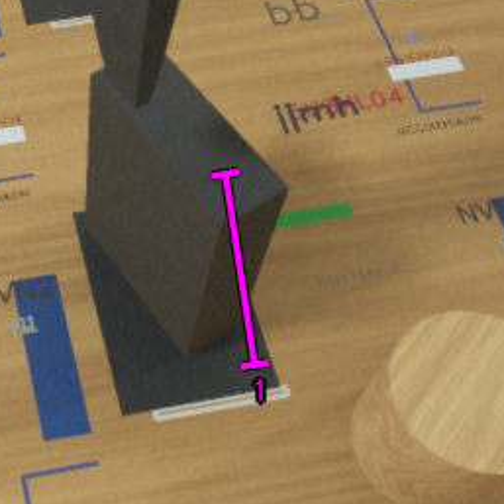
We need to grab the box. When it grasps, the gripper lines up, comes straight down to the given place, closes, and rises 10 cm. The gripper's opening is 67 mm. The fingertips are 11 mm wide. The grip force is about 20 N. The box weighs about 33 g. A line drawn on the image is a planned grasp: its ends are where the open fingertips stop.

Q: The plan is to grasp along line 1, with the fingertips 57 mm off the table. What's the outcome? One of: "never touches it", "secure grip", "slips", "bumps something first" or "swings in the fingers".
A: bumps something first
